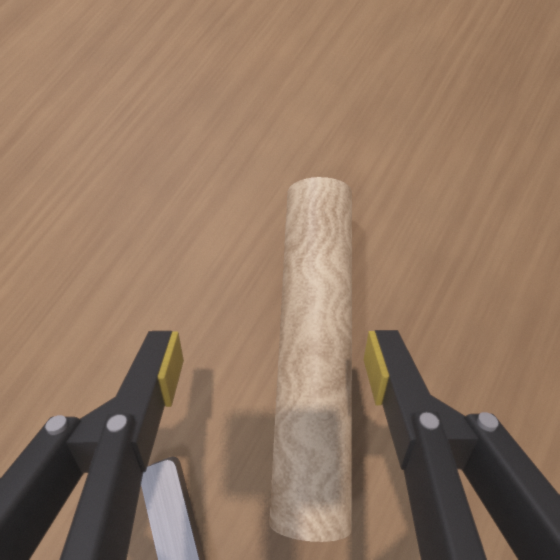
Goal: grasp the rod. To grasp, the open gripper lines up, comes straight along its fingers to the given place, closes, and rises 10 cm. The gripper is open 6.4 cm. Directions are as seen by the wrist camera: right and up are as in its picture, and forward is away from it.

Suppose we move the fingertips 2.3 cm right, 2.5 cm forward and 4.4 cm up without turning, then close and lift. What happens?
The fingers miss it, and close on air.

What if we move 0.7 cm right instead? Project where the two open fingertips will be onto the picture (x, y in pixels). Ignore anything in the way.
[200, 345] and [384, 345]

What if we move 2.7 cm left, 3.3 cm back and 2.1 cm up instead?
[46, 287] and [291, 286]

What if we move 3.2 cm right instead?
[274, 345] and [457, 345]
